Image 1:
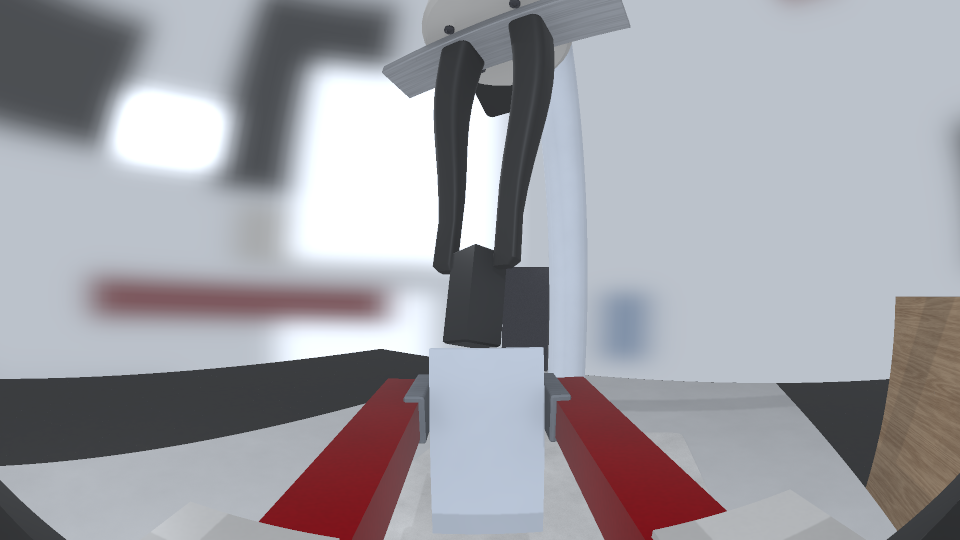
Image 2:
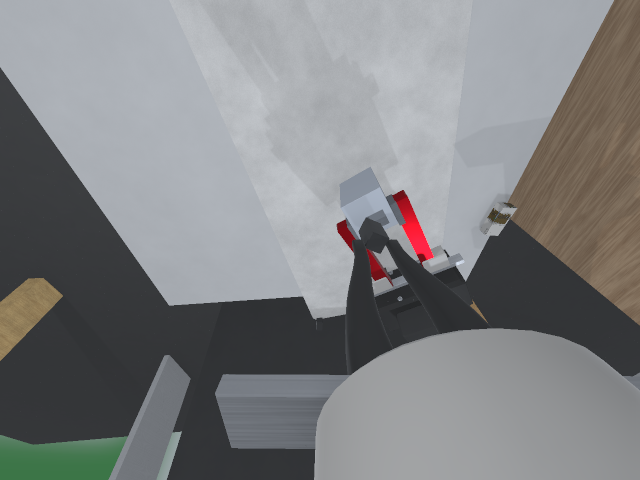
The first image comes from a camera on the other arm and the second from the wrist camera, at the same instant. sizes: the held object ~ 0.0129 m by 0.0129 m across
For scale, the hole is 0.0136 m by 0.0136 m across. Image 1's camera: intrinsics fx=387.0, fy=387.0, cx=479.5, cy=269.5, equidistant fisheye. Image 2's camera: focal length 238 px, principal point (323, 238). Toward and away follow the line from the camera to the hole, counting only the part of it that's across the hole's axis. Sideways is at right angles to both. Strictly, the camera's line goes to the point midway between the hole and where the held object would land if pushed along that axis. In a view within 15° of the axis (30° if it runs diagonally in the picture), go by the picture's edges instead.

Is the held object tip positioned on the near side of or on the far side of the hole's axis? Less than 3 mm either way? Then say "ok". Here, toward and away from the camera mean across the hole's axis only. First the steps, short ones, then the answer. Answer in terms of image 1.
Image 1: leading end at (471, 345), hole at (498, 348)
Image 2: leading end at (369, 227), hole at (378, 220)
Let g be the gap along the axis, d the offset away from image 1's camera, and s the offset to the right in image 1
s ≈ -8.5 mm
In image 1 it looks 1.0 mm out along the axis: 1.0 g - 0.02 d = 1.0
In image 2 it looks 3.1 mm out along the axis: 0.48 g - 0.87 d - 0.12 s = 3.1
Solving: g = 1.0 mm, d = -1.9 mm
So: ok

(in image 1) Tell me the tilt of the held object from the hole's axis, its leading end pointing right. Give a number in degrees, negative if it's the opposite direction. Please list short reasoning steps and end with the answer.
Leading end at (471, 345)
30 mm back along its center line: (479, 254)
If it were straight, that would be at (470, 251)
The difference has a component of 8.4 px right
At about 3.07 px/mm, that's 8.4 / 3.07 = 2.7 mm
Its tail end leans asin(2.7 / 30) = 5° that way, so its leading end points left
So: -5

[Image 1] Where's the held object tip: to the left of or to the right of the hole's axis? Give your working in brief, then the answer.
Leading end at (471, 345), hole at (498, 348)
Gap along the axis ≈ 1.0 mm
Pushed straight in, it lands at (471, 348)
Its miss has a component of 27.5 px left
Scale that way ≈ 3.21 px/mm
Offset = 27.5 / 3.21 = 8.6 mm
So: left

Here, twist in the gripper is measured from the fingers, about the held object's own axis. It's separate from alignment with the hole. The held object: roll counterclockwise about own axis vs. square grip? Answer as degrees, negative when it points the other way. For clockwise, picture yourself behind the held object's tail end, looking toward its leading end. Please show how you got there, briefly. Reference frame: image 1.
Across its leading end, its midline runs from (455, 342) to (486, 347)
Square in the fingers, that would run from (460, 342) to (480, 348)
So it's rolled about 23° clockwise
So: -23

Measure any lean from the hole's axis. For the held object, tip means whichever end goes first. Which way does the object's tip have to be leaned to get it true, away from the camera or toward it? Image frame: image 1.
Away

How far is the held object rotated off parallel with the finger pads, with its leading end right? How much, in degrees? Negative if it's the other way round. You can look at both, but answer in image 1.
0
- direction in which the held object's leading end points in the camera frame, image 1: [-0.08, 0.95, -0.30]
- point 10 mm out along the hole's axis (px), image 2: (380, 226)
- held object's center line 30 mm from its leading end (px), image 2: (376, 243)
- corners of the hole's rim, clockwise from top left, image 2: (366, 217), (382, 209), (389, 222), (373, 230)
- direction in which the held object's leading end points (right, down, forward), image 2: [0.01, -0.41, 0.91]
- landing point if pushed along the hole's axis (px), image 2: (369, 226)

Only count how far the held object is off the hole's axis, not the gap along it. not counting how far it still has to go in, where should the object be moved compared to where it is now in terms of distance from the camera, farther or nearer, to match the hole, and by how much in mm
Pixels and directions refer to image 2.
nearer, 3.4 mm

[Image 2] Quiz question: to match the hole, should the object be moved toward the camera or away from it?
Toward it

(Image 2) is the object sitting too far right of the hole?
no

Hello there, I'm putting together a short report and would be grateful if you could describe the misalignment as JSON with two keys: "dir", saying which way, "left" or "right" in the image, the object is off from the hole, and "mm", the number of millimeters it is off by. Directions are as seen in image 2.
{"dir": "left", "mm": 8.1}
